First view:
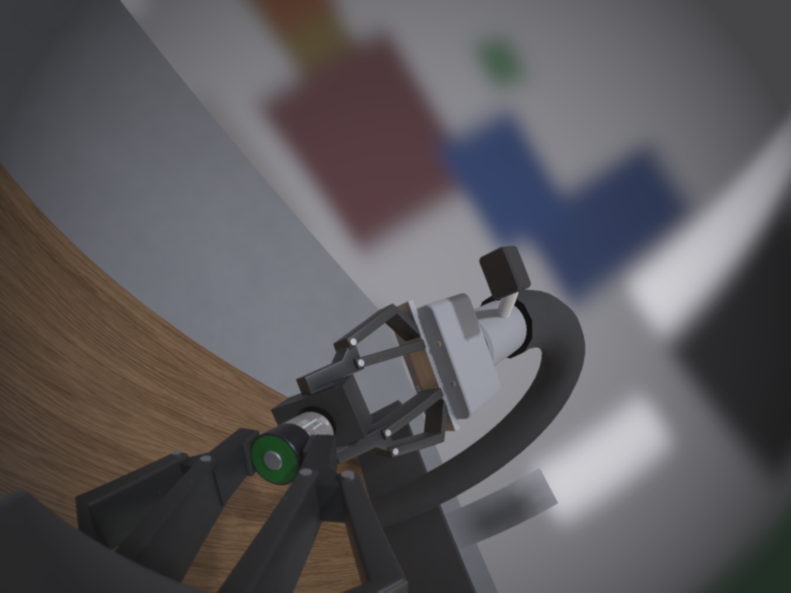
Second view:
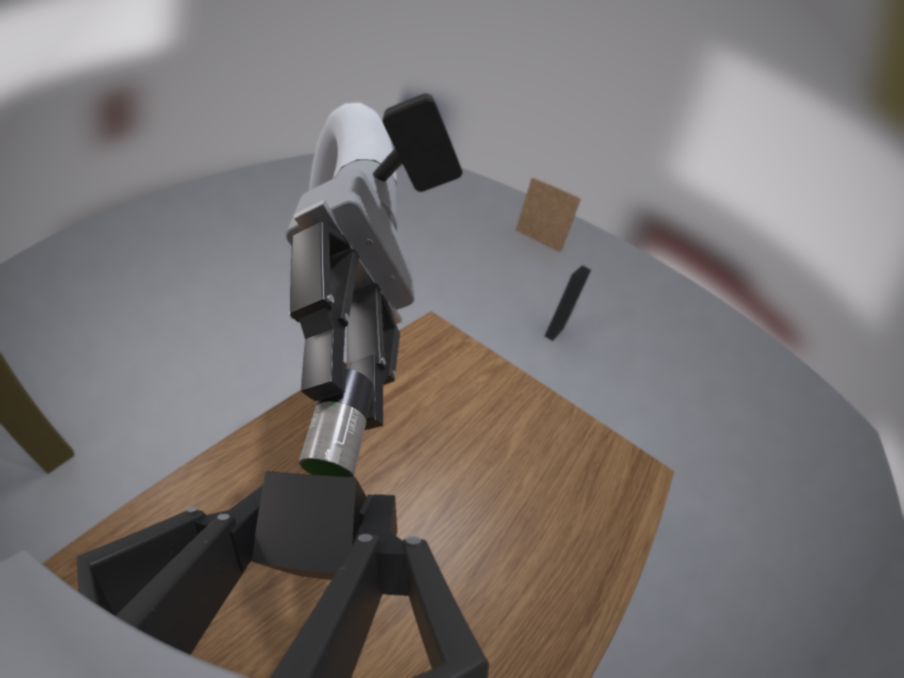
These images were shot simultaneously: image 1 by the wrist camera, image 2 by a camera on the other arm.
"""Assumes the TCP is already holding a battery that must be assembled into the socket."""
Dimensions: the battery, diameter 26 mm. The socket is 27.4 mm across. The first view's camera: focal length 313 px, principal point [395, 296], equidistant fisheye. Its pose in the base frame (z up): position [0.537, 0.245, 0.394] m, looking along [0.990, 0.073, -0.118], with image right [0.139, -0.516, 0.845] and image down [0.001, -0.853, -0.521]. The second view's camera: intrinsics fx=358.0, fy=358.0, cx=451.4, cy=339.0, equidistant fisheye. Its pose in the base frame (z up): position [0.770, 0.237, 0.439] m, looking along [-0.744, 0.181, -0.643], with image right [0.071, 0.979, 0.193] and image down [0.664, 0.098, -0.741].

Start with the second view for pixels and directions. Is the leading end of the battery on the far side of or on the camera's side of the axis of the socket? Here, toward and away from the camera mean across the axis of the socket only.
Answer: Camera's side
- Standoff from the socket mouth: 11.1 mm

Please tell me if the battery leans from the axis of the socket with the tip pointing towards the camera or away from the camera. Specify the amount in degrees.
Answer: 0°
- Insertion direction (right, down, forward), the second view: [0.05, 0.75, -0.66]
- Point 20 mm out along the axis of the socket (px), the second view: [330, 455]
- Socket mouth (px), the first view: [314, 426]
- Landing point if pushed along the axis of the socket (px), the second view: [323, 494]
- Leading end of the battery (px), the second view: [326, 471]

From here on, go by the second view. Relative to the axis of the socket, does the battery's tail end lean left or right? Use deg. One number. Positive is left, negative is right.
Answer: -7

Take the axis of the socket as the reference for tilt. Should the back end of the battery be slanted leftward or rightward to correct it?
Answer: It should be slanted leftward.
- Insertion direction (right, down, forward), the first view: [0.04, 0.06, 1.00]
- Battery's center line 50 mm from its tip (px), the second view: [349, 383]
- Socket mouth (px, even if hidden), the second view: [326, 496]
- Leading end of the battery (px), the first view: [312, 432]
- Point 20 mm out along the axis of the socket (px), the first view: [305, 438]
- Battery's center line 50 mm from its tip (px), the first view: [273, 460]
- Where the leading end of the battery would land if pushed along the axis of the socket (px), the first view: [317, 426]
